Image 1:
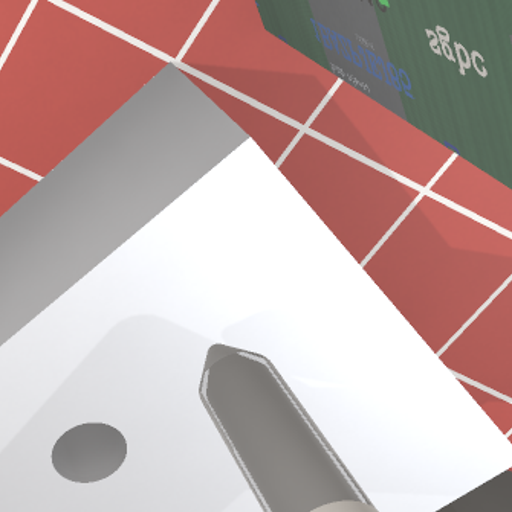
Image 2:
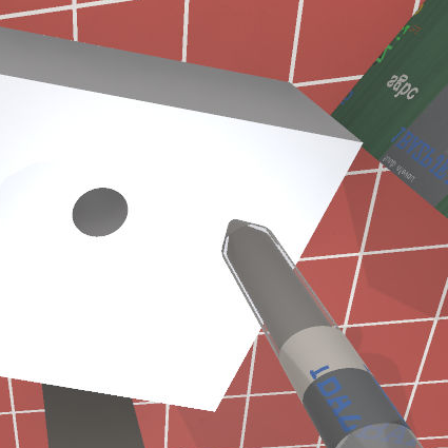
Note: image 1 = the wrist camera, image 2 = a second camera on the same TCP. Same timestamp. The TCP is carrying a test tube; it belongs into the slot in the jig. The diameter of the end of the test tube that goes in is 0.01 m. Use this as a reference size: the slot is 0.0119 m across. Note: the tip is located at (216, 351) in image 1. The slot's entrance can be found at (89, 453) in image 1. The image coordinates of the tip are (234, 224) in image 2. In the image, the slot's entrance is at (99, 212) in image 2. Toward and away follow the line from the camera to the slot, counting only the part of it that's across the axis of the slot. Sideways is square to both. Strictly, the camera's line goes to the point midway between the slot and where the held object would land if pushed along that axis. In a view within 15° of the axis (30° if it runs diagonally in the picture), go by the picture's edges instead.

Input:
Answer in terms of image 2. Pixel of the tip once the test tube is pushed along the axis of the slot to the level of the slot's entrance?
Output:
(224, 209)
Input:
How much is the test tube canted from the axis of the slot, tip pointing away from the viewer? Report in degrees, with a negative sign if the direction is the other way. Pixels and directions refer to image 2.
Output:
-1
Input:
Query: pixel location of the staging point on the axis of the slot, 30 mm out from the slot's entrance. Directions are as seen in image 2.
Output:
(123, 289)
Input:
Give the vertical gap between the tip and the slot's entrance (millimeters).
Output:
6.9 mm
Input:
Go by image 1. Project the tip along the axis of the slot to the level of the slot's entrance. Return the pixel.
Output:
(202, 328)
